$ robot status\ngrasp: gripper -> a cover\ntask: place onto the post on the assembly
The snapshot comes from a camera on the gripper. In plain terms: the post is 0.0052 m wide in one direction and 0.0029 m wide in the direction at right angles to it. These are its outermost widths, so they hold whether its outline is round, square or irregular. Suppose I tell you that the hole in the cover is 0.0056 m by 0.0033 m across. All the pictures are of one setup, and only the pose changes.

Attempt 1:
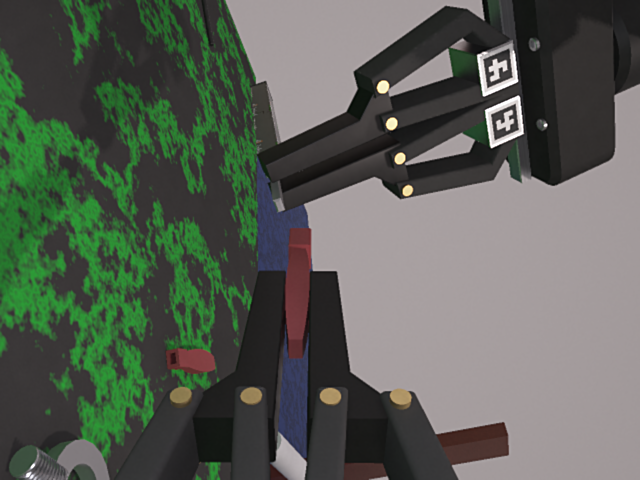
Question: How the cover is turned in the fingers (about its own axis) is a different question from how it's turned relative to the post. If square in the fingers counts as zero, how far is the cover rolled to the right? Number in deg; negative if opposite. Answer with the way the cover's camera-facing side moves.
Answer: 0

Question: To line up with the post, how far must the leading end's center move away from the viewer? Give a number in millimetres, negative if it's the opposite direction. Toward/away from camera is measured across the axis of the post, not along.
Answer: -6

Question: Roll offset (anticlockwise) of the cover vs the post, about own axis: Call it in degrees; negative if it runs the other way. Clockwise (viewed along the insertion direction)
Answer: -17
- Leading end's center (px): [300, 239]
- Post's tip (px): [278, 206]
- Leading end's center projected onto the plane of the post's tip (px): [296, 217]

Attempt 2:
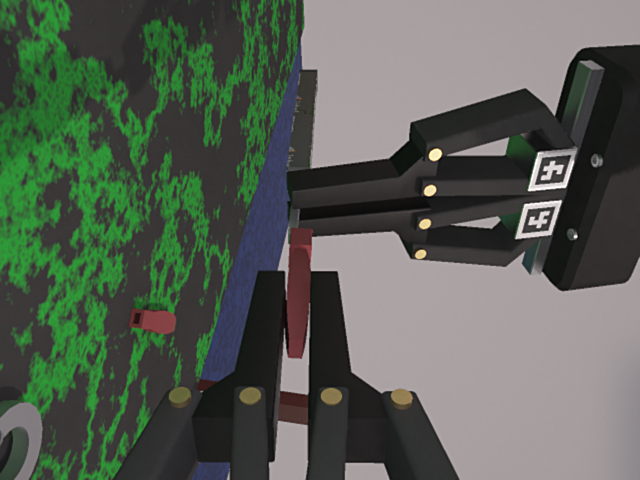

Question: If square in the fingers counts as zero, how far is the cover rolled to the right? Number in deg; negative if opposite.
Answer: +4

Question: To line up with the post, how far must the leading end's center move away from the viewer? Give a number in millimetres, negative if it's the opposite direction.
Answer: +2

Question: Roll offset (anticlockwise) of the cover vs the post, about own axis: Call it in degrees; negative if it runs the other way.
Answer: -4
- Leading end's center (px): [300, 239]
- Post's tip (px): [292, 239]
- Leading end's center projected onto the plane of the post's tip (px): [301, 235]

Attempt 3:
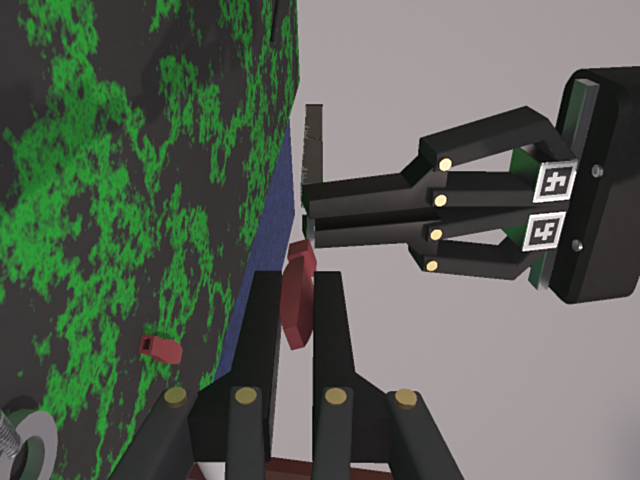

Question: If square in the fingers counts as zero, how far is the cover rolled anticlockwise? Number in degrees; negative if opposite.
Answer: +18

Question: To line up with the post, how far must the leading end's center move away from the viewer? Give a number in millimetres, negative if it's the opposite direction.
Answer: +1

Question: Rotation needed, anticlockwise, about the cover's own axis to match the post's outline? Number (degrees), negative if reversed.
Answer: -18
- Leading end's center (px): [303, 252]
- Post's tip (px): [310, 245]
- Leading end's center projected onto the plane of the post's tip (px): [303, 242]

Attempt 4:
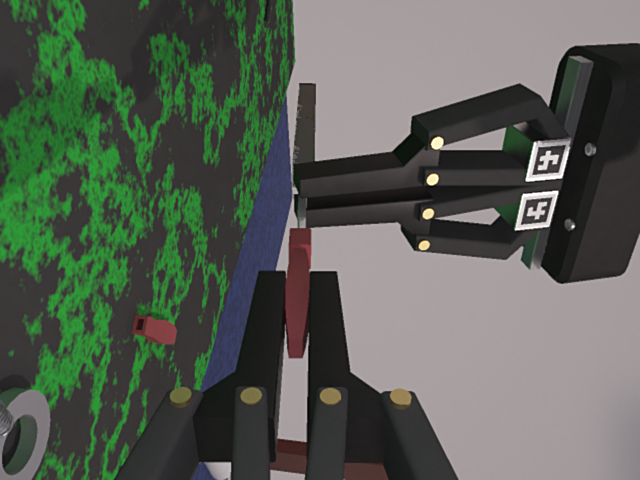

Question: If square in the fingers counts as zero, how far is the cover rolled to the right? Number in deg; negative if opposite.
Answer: 0

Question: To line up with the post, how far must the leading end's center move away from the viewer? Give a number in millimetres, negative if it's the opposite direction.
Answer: 0

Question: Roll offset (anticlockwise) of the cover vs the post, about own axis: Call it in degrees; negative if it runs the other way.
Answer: 0
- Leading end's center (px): [300, 239]
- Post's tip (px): [301, 224]
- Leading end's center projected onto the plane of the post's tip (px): [301, 224]

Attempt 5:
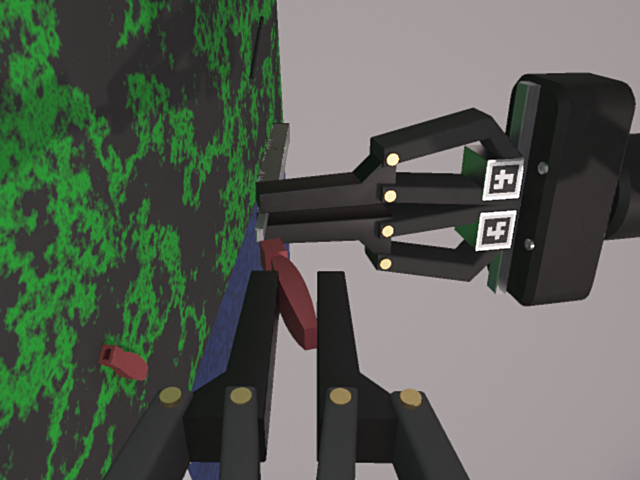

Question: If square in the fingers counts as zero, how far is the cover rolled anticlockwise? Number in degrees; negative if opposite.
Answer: +2

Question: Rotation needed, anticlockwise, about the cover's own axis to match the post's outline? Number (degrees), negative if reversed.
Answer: -2
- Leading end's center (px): [270, 251]
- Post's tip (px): [259, 236]
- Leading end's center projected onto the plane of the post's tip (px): [273, 236]

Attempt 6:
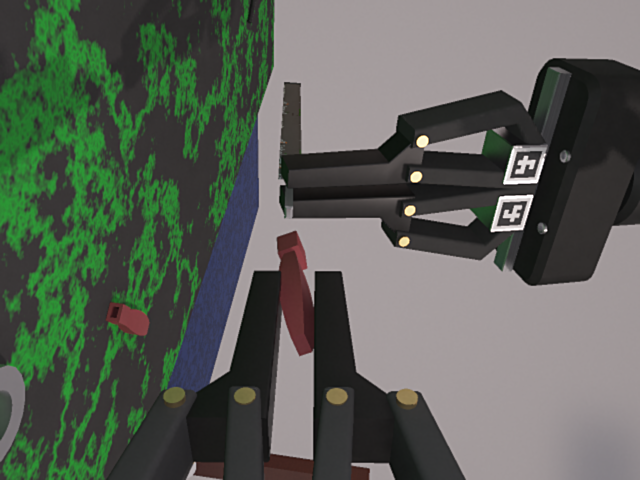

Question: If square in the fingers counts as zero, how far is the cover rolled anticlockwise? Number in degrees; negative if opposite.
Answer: +19

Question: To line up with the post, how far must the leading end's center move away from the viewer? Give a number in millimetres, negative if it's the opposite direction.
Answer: -4

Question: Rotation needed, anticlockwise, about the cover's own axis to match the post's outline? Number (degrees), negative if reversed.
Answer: -23
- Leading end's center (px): [290, 244]
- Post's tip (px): [288, 213]
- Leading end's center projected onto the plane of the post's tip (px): [291, 222]
